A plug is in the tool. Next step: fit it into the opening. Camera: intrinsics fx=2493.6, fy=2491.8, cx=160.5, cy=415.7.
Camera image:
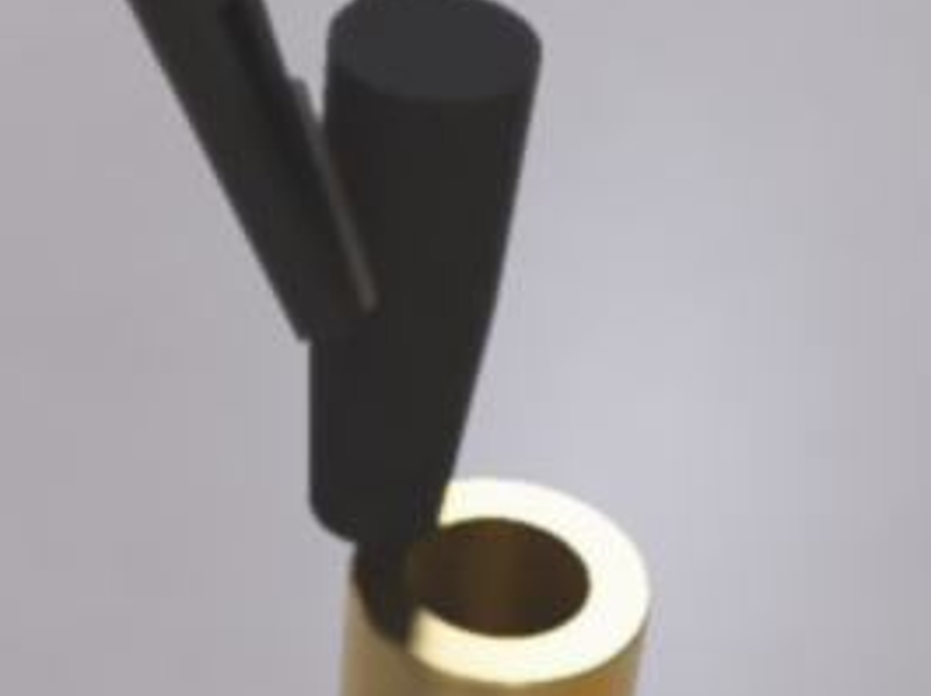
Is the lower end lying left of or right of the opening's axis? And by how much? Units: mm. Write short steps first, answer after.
Lower end at (376, 502), opening at (499, 576)
Gap along the axis ≈ 3.1 mm
Pushed straight in, it lands at (374, 531)
Its miss has a component of 128.8 px left
Scale that way ≈ 12.51 px/mm
Offset = 128.8 / 12.51 = 10.3 mm
Answer: left, 10.3 mm

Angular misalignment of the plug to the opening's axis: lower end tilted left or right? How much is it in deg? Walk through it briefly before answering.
Lower end at (376, 502)
30 mm back along its center line: (414, 198)
If it were straight, that would be at (400, 191)
The difference has a component of 15.0 px right
At about 13.79 px/mm, that's 15.0 / 13.79 = 1.1 mm
Its rear end leans asin(1.1 / 30) = 2° that way, so its lower end points left
Answer: left, 2°

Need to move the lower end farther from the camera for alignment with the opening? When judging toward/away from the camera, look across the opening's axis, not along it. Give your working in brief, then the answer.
Lower end at (376, 502), opening at (499, 576)
Gap along the axis ≈ 3.1 mm
Pushed straight in, it lands at (374, 531)
Its miss has a component of 31.4 px farther from the camera
Scale that way ≈ 8.27 px/mm
Offset = 31.4 / 8.27 = 3.8 mm
Answer: no

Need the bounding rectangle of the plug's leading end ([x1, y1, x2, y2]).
[308, 456, 444, 549]

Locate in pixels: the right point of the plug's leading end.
(444, 510)

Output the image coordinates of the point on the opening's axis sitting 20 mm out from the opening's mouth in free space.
(523, 378)

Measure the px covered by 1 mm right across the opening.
12.7

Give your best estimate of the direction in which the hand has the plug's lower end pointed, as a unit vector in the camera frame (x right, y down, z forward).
[-0.04, 0.76, 0.65]

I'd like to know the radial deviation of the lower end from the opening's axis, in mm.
11.0 mm
